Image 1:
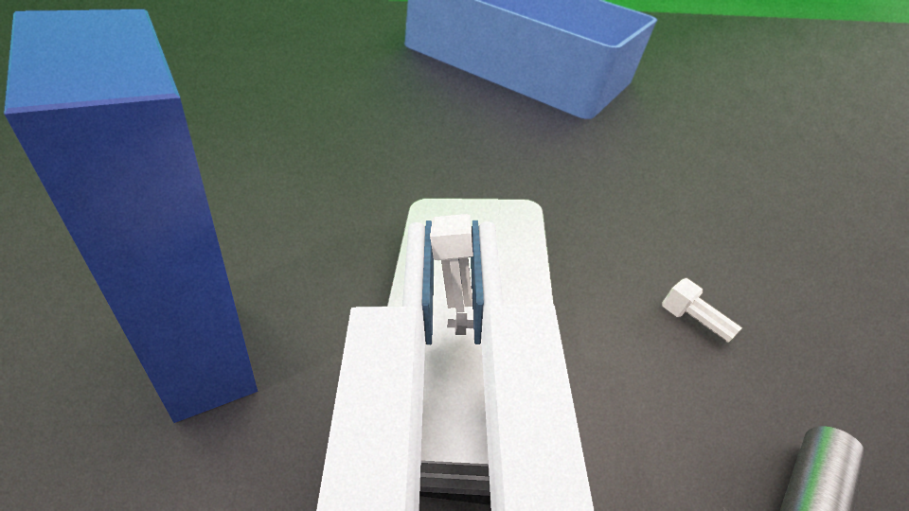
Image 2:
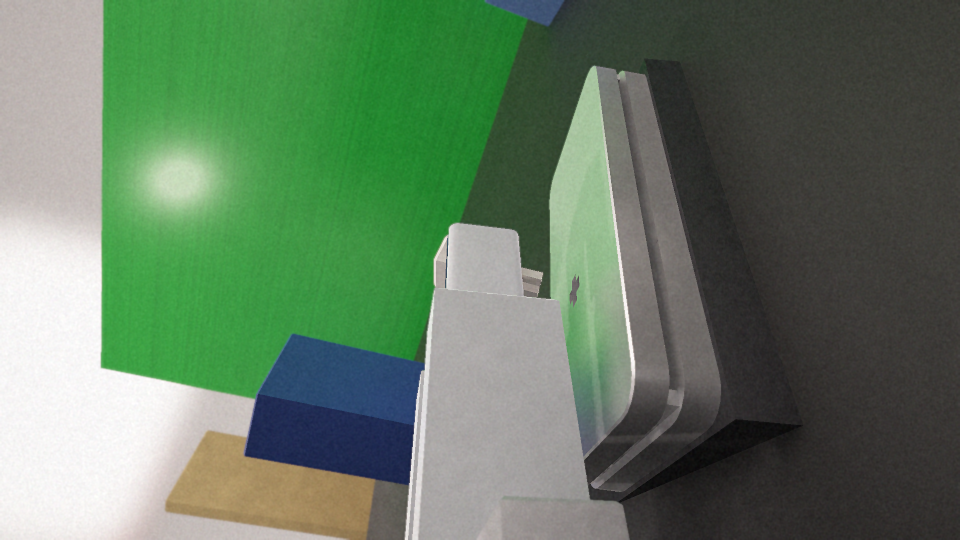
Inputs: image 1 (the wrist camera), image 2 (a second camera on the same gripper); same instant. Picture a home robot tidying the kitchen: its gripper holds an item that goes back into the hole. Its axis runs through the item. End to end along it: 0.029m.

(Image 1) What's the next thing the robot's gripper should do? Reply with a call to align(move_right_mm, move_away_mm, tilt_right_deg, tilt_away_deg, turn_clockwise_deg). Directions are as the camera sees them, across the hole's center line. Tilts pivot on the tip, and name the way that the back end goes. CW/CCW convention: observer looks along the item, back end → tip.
align(0.0, 0.3, 4, -12, 4)

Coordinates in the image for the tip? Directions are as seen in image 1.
x=460, y=304

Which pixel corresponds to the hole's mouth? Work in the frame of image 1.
x=461, y=323

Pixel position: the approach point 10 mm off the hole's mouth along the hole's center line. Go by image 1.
x=460, y=303

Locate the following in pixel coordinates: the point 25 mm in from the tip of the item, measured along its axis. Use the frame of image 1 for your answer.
x=451, y=234

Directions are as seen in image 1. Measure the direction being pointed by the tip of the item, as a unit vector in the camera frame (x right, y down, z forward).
[0.10, 0.86, 0.50]

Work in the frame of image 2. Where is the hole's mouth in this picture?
x=574, y=290

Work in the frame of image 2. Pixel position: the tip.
x=539, y=286

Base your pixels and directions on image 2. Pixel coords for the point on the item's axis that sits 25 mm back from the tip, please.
x=452, y=263

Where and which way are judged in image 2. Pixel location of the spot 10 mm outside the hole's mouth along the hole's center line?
x=538, y=285

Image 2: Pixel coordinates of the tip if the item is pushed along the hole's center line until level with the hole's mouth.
x=574, y=291

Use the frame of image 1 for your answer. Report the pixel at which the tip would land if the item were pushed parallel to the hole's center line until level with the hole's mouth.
x=461, y=324

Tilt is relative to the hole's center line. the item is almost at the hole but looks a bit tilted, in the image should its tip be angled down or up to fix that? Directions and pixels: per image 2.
its tip should be angled up.

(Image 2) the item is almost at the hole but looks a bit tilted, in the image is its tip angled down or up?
its tip is angled down.
